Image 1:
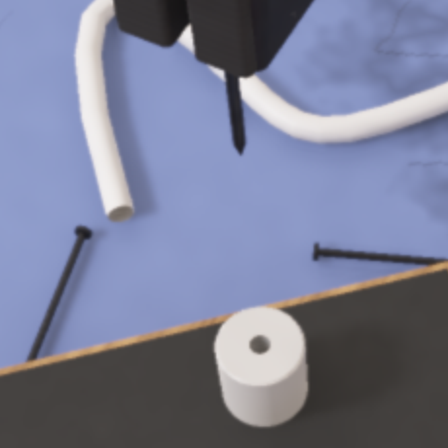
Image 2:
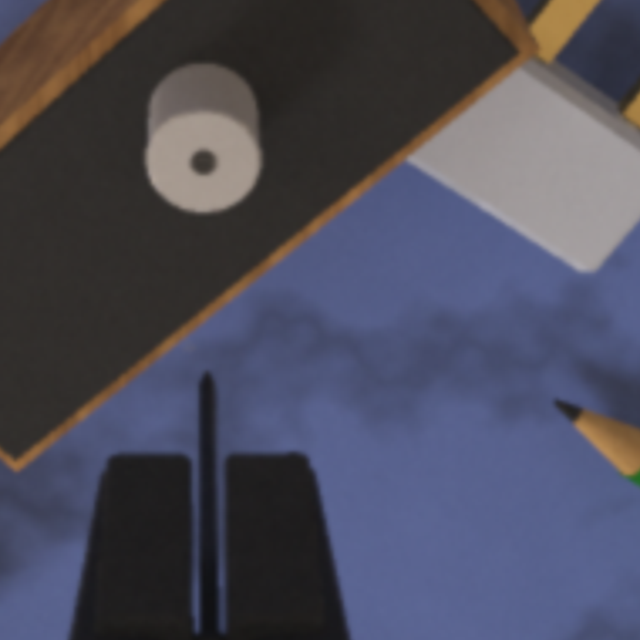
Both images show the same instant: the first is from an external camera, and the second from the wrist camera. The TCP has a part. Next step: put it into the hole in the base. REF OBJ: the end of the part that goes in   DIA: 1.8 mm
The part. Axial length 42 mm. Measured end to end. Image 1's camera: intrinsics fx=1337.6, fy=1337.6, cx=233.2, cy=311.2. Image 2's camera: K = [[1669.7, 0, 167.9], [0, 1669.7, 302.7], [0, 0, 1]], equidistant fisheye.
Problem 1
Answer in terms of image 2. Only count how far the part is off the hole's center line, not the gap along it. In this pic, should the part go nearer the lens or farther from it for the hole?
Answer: Farther

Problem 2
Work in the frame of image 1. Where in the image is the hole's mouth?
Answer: [259, 344]

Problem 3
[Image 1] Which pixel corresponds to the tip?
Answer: [241, 155]

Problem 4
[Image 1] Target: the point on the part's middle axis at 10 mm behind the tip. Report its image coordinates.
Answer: [235, 105]

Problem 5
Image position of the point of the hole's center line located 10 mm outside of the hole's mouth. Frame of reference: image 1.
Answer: [256, 313]

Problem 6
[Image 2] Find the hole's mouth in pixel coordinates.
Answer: [203, 162]

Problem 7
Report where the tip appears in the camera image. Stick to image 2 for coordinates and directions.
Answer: [207, 371]

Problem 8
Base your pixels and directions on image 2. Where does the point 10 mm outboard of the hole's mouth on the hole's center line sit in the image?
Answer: [204, 198]

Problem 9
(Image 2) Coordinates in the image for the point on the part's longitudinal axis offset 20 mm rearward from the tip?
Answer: [208, 490]

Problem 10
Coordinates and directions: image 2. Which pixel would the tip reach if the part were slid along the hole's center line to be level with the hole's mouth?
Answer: [204, 157]

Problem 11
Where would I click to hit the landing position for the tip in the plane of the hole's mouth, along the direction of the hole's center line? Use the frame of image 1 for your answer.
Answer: [262, 341]

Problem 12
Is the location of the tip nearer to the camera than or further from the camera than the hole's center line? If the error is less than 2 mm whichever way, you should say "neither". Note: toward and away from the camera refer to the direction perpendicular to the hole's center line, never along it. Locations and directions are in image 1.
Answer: neither
